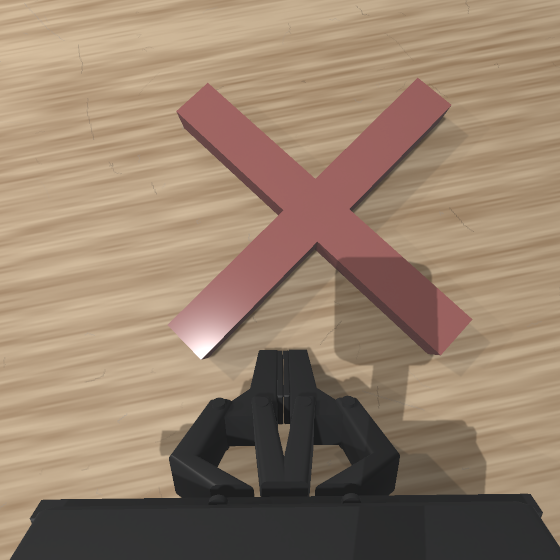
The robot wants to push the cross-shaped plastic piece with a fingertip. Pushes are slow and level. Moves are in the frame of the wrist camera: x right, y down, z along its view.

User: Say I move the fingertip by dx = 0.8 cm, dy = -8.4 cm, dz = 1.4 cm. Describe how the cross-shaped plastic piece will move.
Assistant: It slides, and turns clockwise by about 15° (seen from above).

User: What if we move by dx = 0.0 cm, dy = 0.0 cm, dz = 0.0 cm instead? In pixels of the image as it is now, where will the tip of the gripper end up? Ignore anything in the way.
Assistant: [283, 362]

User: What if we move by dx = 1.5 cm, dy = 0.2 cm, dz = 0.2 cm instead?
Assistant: [316, 367]
